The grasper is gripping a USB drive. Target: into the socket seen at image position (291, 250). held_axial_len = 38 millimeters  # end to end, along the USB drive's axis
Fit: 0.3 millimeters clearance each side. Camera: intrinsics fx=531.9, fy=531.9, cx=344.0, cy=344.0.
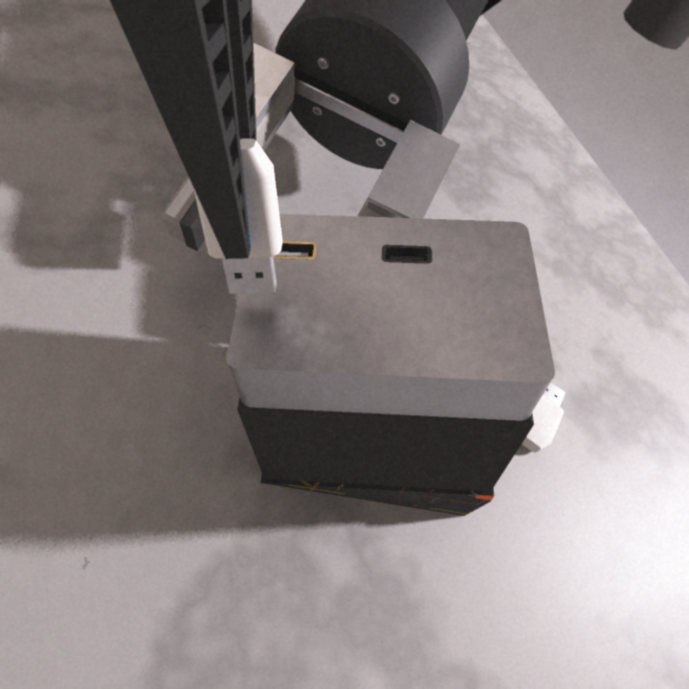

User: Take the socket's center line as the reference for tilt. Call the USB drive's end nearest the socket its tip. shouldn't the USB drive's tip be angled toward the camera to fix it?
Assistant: no
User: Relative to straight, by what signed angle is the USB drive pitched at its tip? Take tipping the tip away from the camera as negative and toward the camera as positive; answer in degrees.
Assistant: +14.6°
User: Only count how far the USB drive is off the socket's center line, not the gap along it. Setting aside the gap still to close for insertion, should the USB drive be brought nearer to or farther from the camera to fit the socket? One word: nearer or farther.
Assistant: farther
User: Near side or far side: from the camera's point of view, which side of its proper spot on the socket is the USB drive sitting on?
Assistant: Near side
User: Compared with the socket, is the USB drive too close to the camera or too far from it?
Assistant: Too close
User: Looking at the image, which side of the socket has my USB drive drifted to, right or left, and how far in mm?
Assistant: Left, 12.3 mm
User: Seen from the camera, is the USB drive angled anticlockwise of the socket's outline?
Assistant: Yes
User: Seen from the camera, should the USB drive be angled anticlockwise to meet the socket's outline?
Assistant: No
